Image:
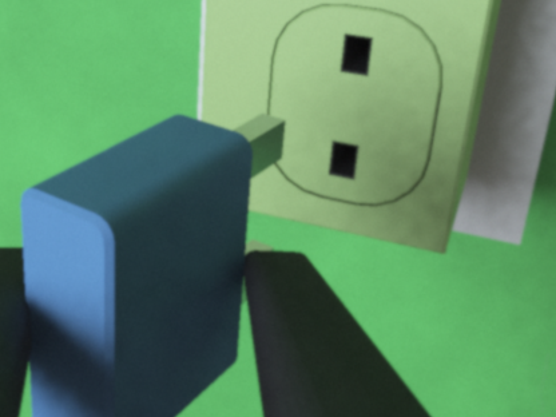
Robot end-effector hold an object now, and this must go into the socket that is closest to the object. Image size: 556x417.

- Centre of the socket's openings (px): [349, 109]
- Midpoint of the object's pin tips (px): [268, 198]
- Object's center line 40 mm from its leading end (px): [101, 317]
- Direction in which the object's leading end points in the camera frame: [0.59, -0.34, 0.73]
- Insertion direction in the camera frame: [0.38, -0.41, 0.83]
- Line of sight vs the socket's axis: 25 degrees
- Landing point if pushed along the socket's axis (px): [331, 106]
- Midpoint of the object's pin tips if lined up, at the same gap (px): [290, 202]

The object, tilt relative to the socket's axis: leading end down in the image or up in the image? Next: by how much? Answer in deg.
Down, 1 degree

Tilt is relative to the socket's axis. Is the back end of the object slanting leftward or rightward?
It slants leftward.

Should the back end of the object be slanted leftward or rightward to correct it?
It should be slanted rightward.
